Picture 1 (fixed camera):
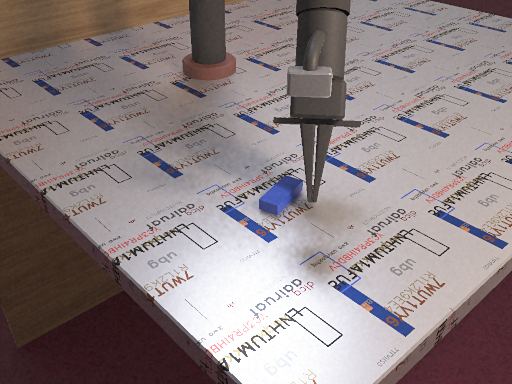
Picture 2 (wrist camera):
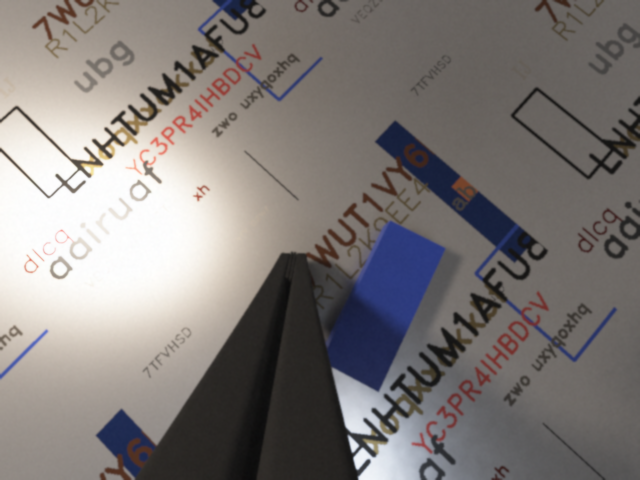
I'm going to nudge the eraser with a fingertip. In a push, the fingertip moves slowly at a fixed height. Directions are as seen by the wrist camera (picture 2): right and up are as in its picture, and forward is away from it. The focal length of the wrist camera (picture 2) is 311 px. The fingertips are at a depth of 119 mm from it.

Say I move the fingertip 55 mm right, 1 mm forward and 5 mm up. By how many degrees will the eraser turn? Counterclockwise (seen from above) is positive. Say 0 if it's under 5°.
-34

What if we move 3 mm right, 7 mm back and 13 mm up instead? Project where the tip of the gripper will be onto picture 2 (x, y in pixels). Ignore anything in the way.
(301, 234)

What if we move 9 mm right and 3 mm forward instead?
(318, 269)

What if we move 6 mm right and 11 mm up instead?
(310, 240)

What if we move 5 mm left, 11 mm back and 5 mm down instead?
(276, 286)

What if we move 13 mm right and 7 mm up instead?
(327, 251)
